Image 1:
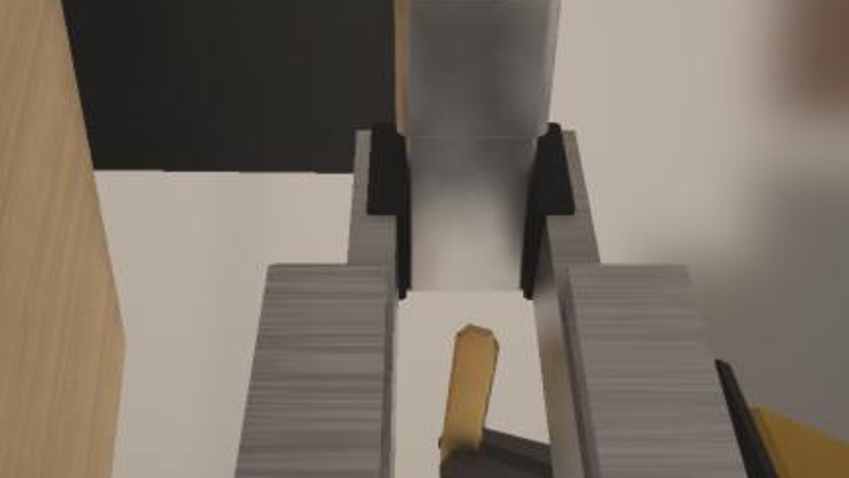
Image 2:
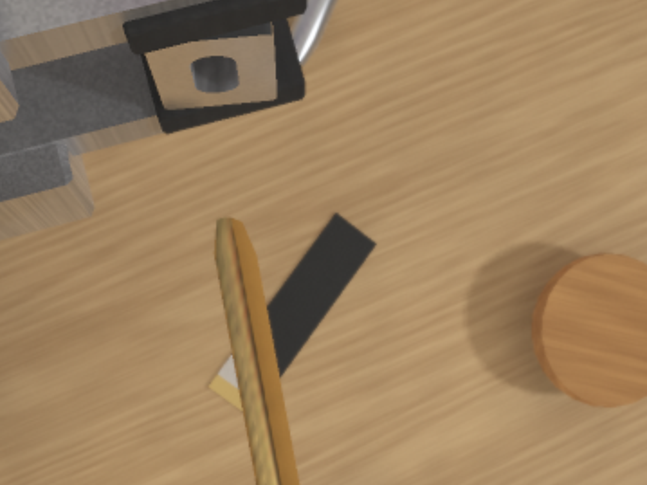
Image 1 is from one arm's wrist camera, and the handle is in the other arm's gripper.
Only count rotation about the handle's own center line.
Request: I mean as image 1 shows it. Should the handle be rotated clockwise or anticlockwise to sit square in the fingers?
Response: anticlockwise
